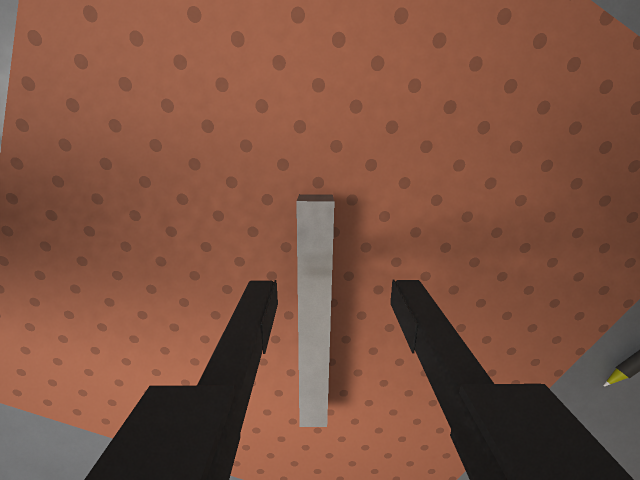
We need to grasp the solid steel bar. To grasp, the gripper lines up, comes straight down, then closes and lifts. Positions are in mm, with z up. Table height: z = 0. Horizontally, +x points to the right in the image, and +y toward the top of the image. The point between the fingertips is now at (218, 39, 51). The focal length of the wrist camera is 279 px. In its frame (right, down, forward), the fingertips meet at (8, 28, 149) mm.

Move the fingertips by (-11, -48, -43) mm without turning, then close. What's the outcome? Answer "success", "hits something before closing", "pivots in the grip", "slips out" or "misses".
success

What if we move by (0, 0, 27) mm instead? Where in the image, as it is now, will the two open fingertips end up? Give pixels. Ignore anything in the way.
(268, 322) and (406, 322)

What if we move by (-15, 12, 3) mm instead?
(246, 274) and (365, 274)

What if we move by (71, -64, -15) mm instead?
(392, 365) and (484, 365)

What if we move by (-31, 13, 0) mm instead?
(216, 269) and (333, 269)

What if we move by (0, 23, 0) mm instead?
(275, 251) and (395, 250)

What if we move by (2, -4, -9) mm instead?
(282, 290) and (389, 290)

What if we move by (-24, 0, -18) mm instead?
(241, 276) and (343, 276)

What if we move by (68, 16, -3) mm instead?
(405, 262) and (521, 261)
